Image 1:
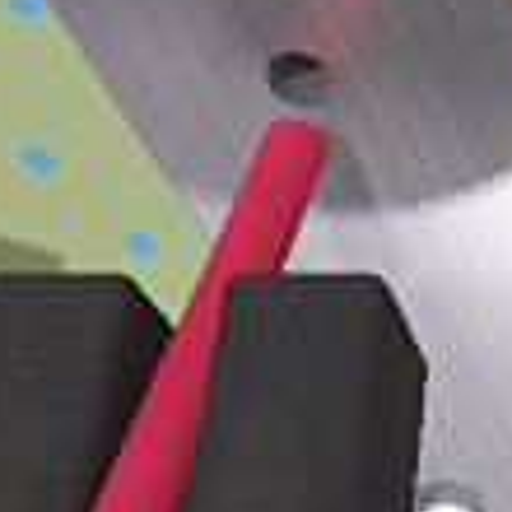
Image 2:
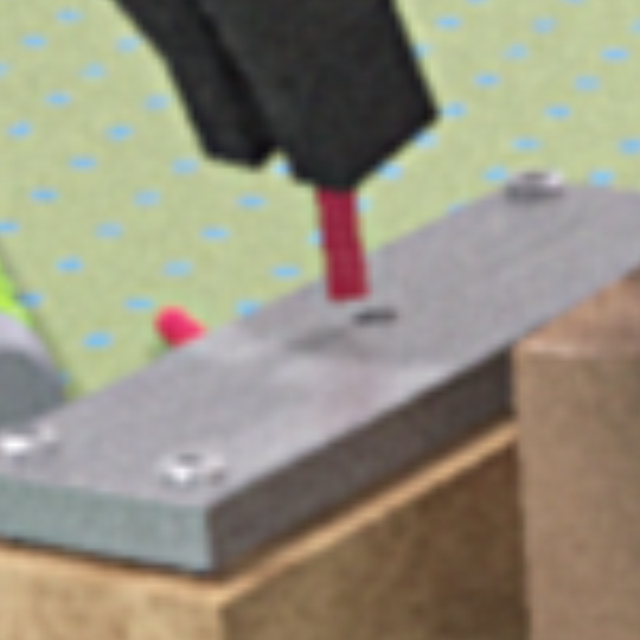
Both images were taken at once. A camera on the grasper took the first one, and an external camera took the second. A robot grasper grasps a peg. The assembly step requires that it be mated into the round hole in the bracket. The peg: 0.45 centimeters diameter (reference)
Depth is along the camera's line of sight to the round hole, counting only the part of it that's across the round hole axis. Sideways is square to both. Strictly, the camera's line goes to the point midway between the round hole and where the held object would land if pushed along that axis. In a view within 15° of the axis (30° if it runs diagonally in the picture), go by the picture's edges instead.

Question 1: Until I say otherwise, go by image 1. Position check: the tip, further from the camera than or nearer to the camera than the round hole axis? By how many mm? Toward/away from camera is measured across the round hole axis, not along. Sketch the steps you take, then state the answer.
Image 1: tip at (297, 143), round hole at (300, 80)
Image 2: tip at (348, 295), round hole at (375, 317)
Let g be the gap along the axis, d the offset away from image 1's camera, and s the offset to the right in image 1
s ≈ 1.3 mm
In image 1 it looks 4.3 mm out along the axis: 0.62 g + 0.78 d - 0.01 s = 4.3
In image 2 it looks 2.4 mm out along the axis: 0.95 g - 0.07 d - 0.3 s = 2.4
Solving: g = 3.2 mm, d = 3.0 mm
Answer: 3.0 mm further
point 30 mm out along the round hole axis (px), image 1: (176, 395)
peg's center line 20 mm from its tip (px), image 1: (208, 353)
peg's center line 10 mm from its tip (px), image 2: (337, 204)
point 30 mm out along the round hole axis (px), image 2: (355, 41)
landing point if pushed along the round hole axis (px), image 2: (350, 325)
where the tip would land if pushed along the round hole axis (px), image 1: (307, 116)
